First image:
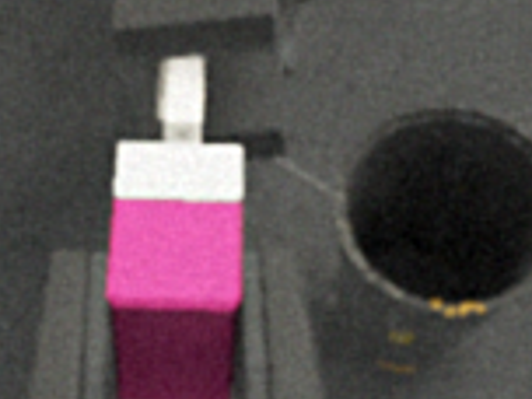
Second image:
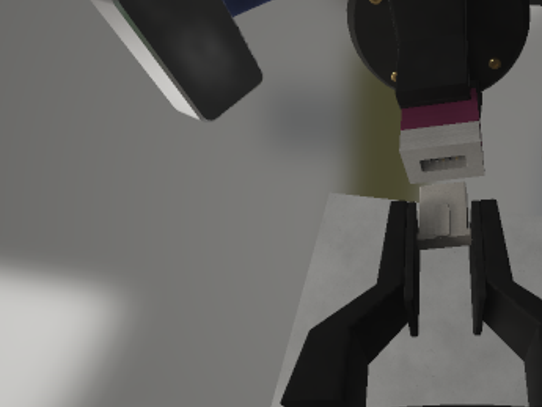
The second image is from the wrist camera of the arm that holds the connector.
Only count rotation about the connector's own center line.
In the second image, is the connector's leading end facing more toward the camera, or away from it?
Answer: away
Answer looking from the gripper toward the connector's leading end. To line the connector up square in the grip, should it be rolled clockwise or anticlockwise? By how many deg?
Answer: 8 degrees clockwise
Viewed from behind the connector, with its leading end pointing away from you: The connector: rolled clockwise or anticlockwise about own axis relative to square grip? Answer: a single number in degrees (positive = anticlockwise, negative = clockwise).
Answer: +8
